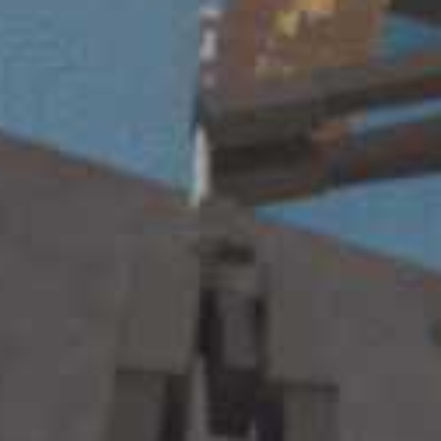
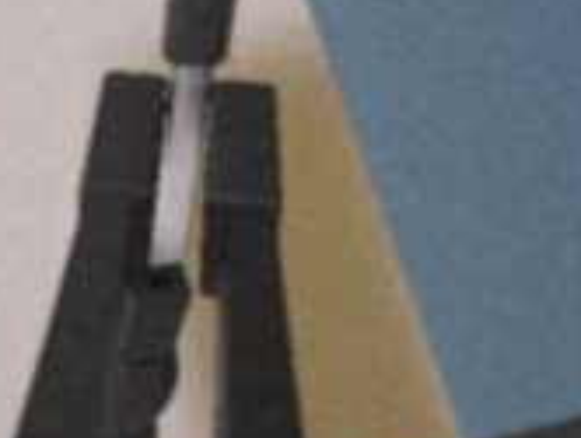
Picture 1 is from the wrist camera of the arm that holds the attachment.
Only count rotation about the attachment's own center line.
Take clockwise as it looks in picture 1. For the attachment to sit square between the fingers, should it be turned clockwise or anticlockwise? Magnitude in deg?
anticlockwise, 9°
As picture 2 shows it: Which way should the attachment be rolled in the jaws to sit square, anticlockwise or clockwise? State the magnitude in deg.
clockwise, 9°
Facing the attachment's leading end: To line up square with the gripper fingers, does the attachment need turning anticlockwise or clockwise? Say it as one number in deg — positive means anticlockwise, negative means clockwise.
-9
